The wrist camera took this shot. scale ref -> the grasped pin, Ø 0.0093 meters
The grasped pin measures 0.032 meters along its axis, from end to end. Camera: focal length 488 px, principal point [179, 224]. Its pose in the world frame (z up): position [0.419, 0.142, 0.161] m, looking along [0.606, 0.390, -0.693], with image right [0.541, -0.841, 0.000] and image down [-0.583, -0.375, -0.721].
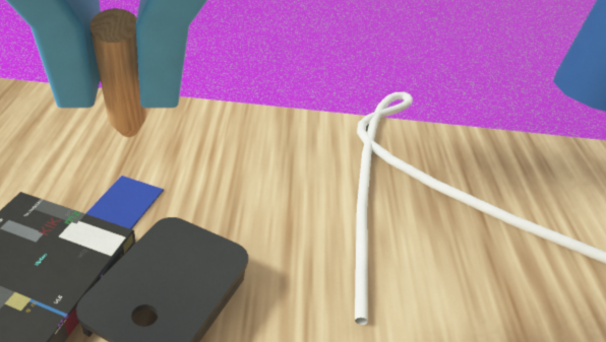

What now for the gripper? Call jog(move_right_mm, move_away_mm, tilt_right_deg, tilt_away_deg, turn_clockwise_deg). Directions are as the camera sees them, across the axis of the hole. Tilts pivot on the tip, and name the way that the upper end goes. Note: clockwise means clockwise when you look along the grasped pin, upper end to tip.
jog(0.0, 0.1, 2, 19, 0)
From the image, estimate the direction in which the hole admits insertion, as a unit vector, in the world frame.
[0.00, 0.00, -1.00]
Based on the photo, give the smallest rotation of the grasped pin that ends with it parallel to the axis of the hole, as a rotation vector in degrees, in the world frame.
[-11, 16, 0]
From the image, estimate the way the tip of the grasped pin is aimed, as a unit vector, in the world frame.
[0.28, 0.19, -0.94]
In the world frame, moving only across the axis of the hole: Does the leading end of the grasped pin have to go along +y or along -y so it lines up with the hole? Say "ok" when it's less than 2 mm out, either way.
ok
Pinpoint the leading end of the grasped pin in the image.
[128, 129]
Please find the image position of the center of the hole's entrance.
[144, 315]
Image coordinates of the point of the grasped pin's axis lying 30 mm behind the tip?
[115, 33]
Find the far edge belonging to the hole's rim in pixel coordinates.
[143, 304]
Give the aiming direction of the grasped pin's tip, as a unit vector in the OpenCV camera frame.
[-0.01, 0.45, 0.89]
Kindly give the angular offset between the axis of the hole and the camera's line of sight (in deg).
36°
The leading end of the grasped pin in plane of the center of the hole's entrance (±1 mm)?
no
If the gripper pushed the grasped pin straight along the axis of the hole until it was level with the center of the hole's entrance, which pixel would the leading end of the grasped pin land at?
[144, 315]
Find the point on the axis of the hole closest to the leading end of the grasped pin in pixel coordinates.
[128, 129]
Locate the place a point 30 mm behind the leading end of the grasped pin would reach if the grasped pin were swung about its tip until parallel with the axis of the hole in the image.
[118, 5]
